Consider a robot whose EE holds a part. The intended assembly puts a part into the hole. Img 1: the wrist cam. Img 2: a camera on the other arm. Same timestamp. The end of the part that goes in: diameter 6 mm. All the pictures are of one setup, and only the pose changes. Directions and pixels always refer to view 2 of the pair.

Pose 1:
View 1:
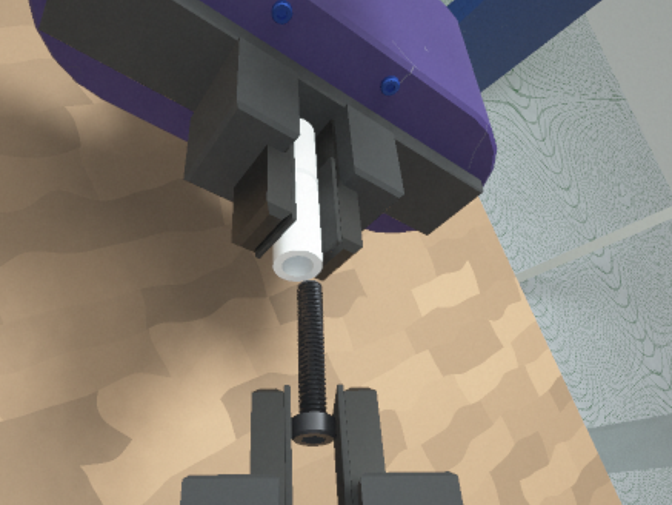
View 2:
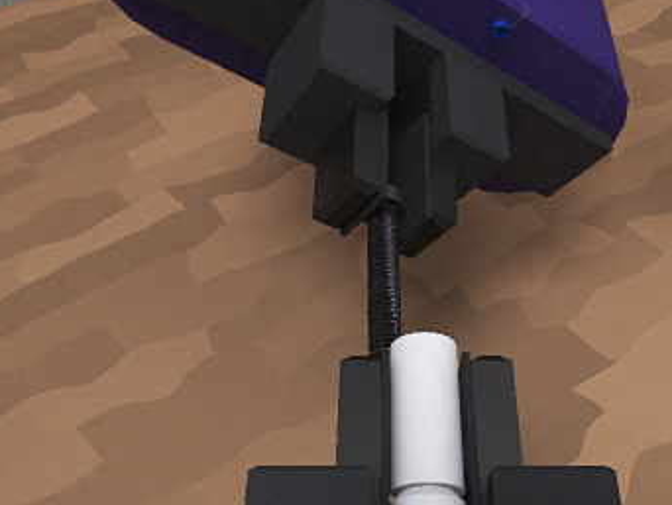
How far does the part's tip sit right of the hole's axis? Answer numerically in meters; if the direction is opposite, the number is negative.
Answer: -0.0064

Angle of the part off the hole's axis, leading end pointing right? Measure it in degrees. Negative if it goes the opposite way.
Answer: 1.3
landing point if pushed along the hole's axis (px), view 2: (385, 359)

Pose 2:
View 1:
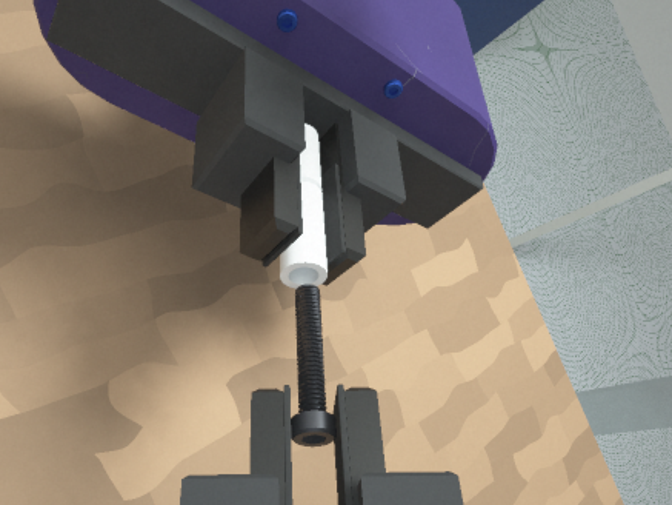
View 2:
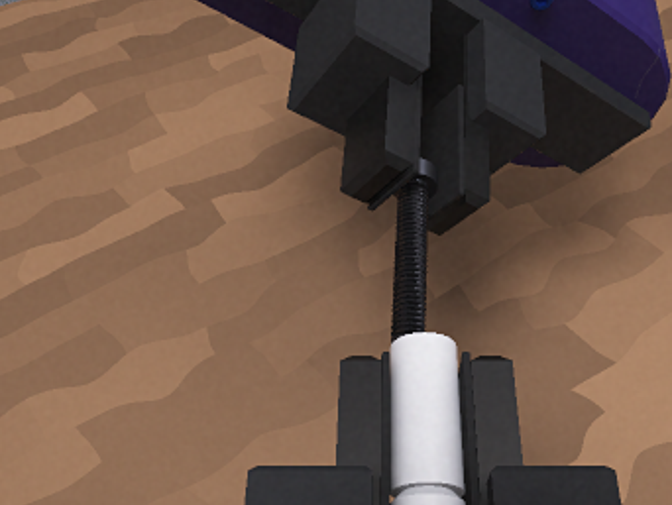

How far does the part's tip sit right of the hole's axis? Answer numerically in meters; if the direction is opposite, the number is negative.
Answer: -0.0026

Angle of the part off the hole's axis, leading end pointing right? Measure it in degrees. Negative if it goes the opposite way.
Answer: -2.6
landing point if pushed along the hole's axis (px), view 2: (407, 354)

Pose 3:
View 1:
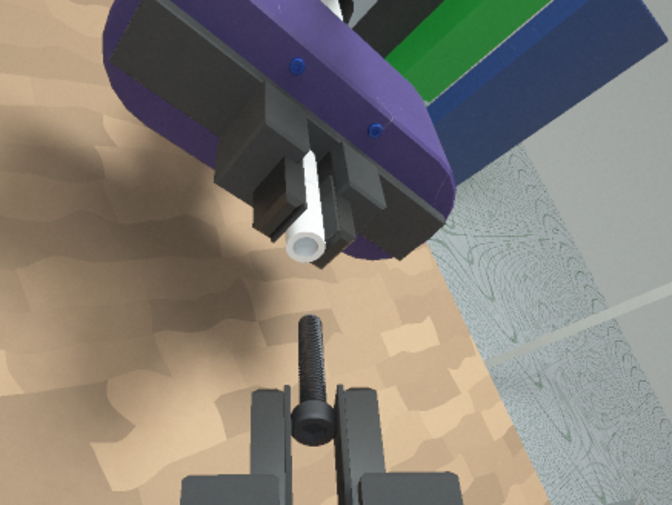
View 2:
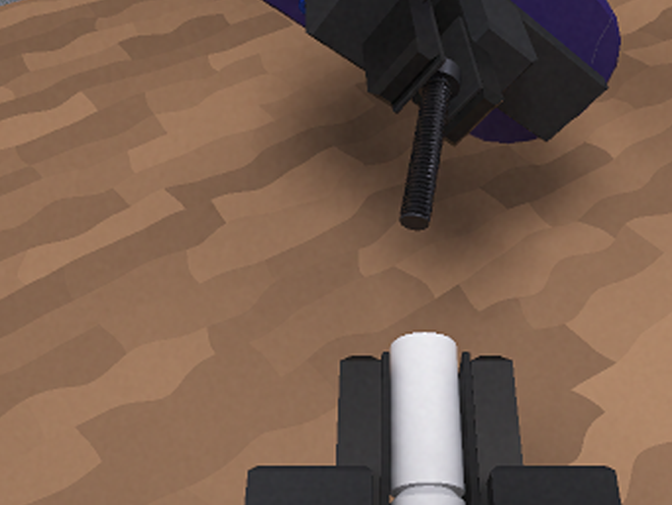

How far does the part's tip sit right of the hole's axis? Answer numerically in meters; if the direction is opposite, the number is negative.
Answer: -0.0011

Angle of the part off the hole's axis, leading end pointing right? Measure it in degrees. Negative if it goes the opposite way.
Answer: -9.6
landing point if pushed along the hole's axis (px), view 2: (417, 352)
